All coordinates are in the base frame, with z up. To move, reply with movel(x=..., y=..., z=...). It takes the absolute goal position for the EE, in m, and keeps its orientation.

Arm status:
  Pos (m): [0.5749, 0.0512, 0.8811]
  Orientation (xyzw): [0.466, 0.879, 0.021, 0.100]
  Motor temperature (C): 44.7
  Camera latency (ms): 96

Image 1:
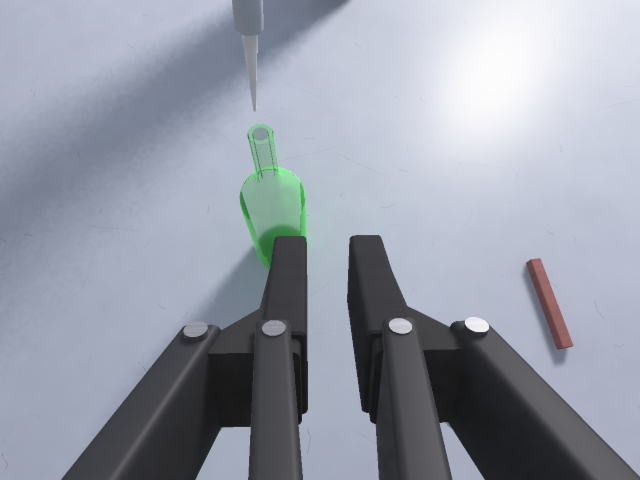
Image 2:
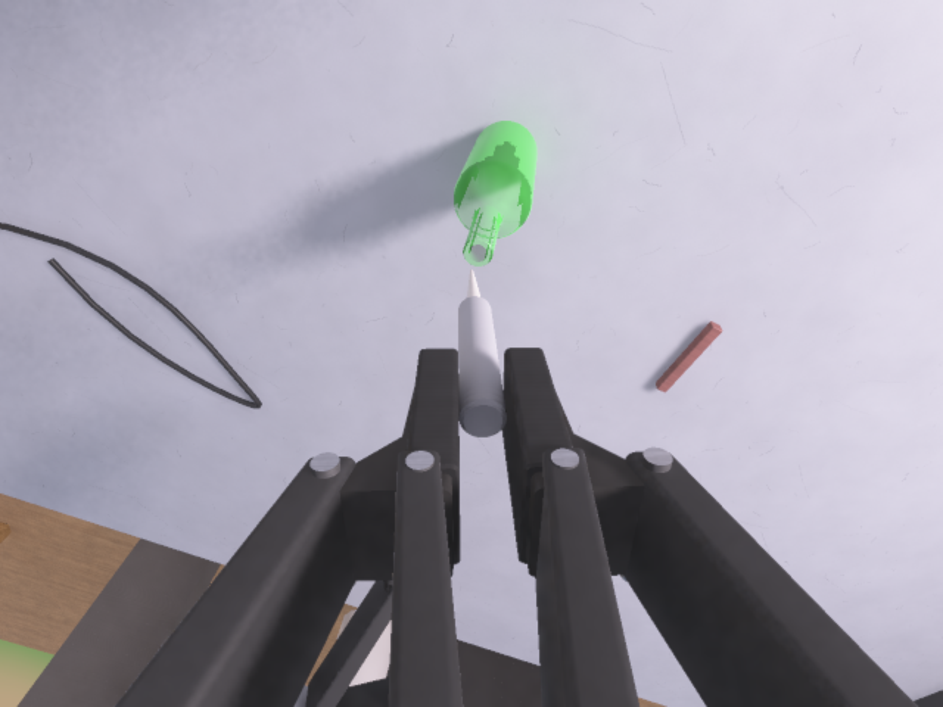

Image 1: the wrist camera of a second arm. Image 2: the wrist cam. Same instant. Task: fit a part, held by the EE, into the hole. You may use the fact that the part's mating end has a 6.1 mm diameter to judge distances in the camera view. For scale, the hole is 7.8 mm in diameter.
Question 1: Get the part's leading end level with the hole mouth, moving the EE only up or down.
movel(x=0.5749, y=0.0512, z=0.8645)
